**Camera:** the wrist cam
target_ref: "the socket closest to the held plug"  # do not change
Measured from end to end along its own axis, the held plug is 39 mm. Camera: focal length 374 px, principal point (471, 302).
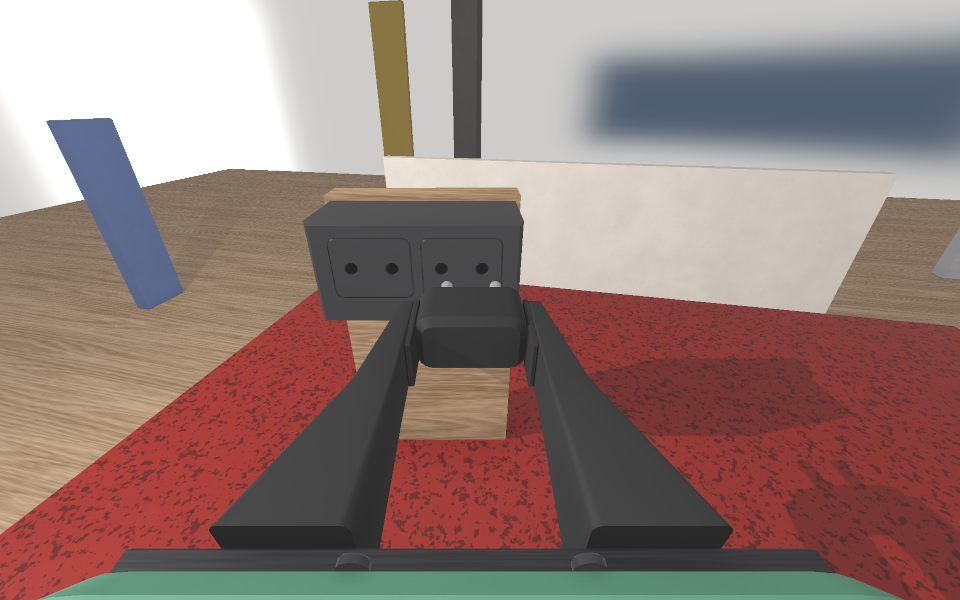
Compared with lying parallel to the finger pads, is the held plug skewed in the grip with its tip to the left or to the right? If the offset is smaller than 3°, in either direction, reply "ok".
ok
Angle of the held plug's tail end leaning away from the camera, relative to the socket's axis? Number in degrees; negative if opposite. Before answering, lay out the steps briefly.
Tip at (471, 285)
30 mm back along its center line: (471, 330)
If it were straight, that would be at (471, 326)
The difference has a component of 4.5 px further from the camera
At about 2.58 px/mm, that's 4.5 / 2.58 = 1.7 mm
Its tail end leans asin(1.7 / 30) = 3° that way, so its tip points nearer to the camera
Final answer: 3
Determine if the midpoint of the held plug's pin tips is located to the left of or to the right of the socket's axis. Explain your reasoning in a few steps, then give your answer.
Tip at (471, 285), socket at (462, 269)
Gap along the axis ≈ 27.4 mm
Pushed straight in, it lands at (471, 258)
Its miss has a component of 8.8 px to the right
Scale that way ≈ 2.16 px/mm
Offset = 8.8 / 2.16 = 4.1 mm
Final answer: Right
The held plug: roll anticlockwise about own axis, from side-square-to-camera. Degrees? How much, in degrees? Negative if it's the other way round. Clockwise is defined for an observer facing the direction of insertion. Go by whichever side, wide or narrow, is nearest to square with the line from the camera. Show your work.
Across its tip, its midline runs from (441, 285) to (500, 285)
Square to the camera, that would run from (441, 285) to (500, 285)
So it's rolled about 0°
Final answer: 0
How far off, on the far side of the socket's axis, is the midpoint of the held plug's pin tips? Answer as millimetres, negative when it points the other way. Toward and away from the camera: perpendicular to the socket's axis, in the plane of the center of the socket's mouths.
-5.2
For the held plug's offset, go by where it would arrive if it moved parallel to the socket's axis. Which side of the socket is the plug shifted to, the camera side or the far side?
The camera side, 5.2 mm.
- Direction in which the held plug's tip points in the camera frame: [0.00, -0.53, 0.85]
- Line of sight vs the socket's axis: 24°
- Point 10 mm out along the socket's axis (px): (461, 278)
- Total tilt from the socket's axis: 3°
